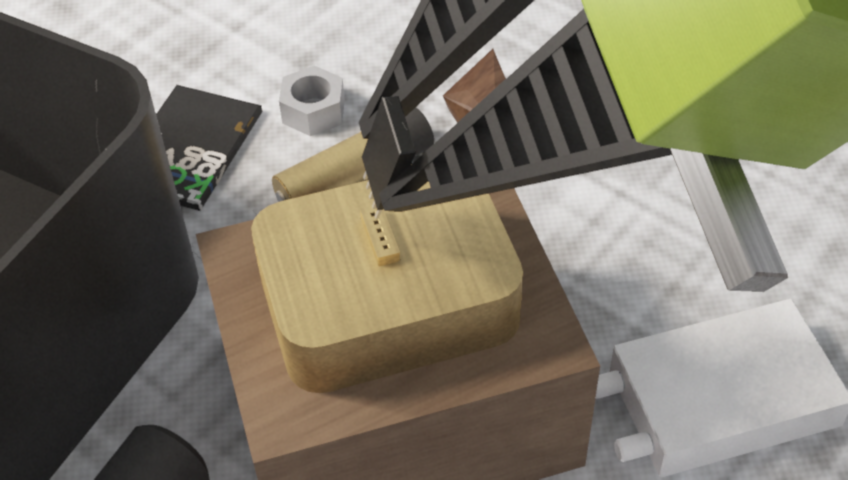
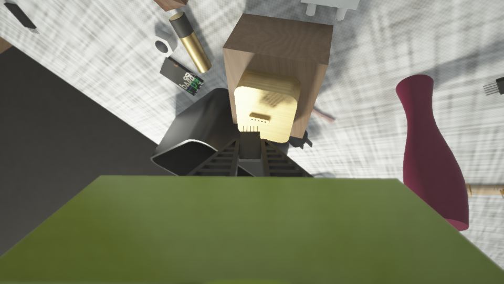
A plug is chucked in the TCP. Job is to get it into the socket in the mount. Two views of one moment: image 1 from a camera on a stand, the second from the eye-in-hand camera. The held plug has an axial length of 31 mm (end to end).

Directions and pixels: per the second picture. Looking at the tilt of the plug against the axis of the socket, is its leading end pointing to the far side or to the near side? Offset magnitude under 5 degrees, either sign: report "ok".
far side
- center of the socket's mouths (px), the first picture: [379, 230]
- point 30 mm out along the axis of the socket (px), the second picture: [247, 154]
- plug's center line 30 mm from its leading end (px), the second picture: [250, 159]
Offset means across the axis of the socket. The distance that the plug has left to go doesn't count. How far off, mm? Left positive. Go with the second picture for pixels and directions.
4.3 mm
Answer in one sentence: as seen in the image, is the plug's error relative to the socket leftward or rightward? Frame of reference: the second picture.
Its error is leftward.
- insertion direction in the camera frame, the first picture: [0.02, 0.64, 0.77]
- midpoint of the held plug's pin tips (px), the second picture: [250, 126]
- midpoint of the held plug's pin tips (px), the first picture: [370, 197]
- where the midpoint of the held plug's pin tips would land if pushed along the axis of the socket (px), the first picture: [372, 216]
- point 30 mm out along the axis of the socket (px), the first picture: [372, 137]
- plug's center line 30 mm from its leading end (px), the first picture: [398, 126]
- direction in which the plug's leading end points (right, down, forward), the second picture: [0.00, -0.74, 0.67]
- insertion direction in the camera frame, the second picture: [0.27, -0.81, 0.51]
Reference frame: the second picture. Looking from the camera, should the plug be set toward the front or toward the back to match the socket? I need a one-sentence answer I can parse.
It should be set toward the front.
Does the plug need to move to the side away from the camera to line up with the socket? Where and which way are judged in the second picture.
No
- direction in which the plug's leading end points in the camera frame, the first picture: [-0.22, 0.45, 0.86]
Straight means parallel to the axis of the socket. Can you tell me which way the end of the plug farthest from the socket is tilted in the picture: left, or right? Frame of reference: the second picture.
Right
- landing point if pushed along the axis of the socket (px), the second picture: [252, 119]
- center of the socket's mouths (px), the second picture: [258, 120]
